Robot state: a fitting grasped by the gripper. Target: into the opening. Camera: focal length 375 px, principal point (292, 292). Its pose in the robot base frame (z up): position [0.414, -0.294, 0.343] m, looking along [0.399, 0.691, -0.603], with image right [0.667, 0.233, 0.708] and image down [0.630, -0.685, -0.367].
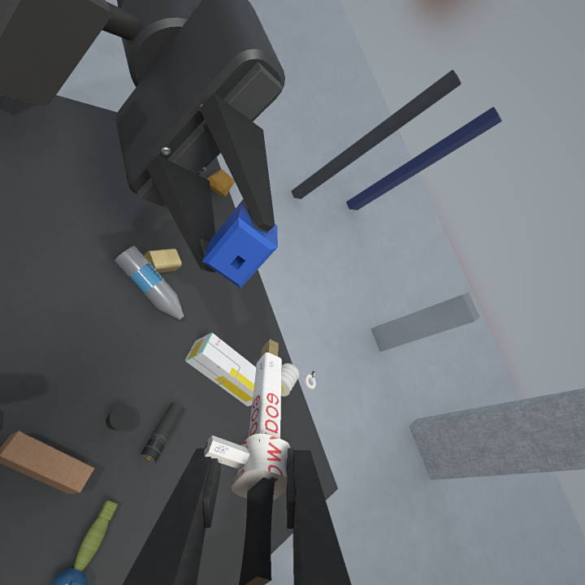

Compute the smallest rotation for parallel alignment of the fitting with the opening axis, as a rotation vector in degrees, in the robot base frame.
[-4, -1, -2]
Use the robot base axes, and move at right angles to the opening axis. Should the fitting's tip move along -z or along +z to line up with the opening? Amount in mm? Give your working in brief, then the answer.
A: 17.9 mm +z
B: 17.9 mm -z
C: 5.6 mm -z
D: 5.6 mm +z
Move right ≈ -17.1 mm, along [0.77, 0.23, 0.60]
Move farther from the camera ≈ -6.5 mm, along [0.64, -0.28, -0.72]
z: -17.1 × 0.6 + -6.5 × -0.72 = -5.6 mm
Answer: C
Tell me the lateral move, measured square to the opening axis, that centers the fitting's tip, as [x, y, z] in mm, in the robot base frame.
[-17.3, -2.1, -5.5]
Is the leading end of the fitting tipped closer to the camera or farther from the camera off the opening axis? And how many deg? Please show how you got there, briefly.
If it were straight, the fitting would be seen about 38° from end-on
It's seen about 43° from end-on
Its tail end leans 43 - 38 = 5° farther from the camera, so its leading end points closer to the camera
Answer: Closer, 5°
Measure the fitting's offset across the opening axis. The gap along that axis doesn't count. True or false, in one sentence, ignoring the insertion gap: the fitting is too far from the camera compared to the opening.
True, it is too far from the camera.
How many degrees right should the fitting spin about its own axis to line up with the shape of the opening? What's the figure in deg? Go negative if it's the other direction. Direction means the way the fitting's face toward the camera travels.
8
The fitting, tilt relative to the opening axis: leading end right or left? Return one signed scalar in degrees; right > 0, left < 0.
1
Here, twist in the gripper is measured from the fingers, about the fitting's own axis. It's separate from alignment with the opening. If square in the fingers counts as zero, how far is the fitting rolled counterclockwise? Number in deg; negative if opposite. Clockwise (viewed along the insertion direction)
-30
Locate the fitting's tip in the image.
(270, 345)
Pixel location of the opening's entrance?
(237, 262)
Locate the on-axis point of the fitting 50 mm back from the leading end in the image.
(261, 475)
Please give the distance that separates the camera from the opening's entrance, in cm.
18.3 cm
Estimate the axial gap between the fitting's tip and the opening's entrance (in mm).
52.7 mm
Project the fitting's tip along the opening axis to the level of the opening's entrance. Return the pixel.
(271, 278)
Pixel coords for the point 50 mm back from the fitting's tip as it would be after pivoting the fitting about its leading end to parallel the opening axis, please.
(267, 467)
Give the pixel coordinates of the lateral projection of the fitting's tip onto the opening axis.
(224, 326)
